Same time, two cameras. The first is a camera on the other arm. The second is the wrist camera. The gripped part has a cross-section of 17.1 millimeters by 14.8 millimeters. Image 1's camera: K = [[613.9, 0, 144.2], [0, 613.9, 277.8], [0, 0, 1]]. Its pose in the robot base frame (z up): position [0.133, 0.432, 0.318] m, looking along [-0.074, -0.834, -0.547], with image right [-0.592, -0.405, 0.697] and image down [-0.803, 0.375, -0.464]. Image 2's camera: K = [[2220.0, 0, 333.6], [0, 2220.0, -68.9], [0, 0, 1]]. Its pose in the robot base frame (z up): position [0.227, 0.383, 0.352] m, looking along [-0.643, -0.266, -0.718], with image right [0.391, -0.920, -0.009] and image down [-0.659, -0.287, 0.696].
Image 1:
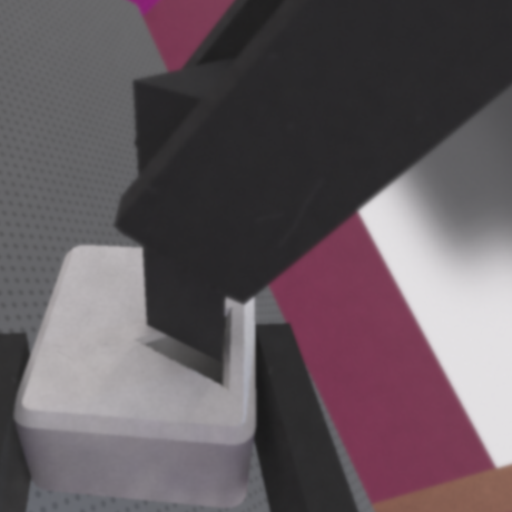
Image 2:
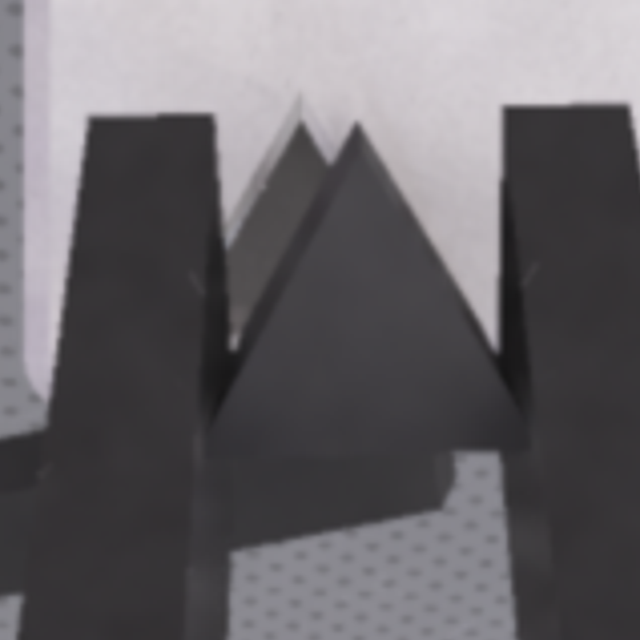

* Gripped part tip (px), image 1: x=196, y=327
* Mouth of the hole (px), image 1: x=197, y=344
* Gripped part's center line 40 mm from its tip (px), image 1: x=200, y=143
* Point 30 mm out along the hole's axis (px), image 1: x=200, y=214
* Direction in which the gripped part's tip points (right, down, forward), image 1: [0.04, 0.75, 0.66]
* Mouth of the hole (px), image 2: x=302, y=263
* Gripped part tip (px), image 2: x=360, y=257
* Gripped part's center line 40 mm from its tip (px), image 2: x=364, y=327
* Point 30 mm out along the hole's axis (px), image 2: x=291, y=313
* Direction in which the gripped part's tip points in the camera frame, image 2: [0.01, 0.05, 1.00]
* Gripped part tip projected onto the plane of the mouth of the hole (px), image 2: x=360, y=257
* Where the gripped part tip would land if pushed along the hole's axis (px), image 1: x=196, y=328

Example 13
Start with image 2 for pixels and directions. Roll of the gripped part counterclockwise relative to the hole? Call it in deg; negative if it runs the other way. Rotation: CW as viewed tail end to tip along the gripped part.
1

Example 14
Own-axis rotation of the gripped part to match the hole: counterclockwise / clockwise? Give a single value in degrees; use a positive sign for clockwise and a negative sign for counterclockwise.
1

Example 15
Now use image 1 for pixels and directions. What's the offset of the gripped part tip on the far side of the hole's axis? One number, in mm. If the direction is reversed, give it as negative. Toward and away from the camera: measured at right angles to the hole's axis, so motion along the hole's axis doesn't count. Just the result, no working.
4.2
